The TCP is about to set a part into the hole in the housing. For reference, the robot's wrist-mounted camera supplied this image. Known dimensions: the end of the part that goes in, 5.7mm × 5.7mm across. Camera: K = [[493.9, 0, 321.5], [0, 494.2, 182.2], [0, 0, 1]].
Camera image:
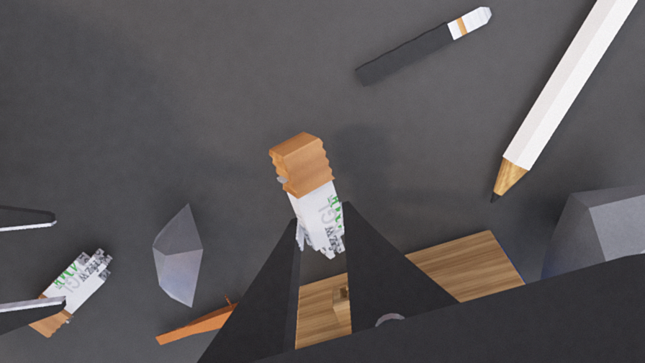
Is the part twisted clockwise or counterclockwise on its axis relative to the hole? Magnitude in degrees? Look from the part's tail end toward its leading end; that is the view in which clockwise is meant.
28.9° counterclockwise
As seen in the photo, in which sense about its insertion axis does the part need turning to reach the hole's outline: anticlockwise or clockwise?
clockwise
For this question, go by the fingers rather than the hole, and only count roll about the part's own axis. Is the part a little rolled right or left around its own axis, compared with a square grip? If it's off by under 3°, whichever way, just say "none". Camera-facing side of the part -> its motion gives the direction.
Right
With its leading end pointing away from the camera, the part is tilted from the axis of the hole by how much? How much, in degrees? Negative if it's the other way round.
5.4
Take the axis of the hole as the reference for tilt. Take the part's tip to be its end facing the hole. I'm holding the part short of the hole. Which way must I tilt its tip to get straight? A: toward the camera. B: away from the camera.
A
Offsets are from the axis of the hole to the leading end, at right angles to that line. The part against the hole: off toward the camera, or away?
away
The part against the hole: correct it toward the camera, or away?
toward the camera
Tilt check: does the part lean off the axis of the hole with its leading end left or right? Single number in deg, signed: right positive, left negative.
-1.4
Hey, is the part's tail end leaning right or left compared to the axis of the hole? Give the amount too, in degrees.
1.4° right
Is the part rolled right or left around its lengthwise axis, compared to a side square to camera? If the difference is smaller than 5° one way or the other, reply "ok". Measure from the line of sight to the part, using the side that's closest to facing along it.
Right
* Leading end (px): (333, 251)
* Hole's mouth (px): (348, 290)
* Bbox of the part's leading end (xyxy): [322, 243, 344, 259]
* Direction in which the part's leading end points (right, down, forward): [0.30, 0.84, 0.45]
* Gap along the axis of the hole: 11.8 mm
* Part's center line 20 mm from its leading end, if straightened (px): (311, 197)
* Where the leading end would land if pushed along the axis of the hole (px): (344, 280)
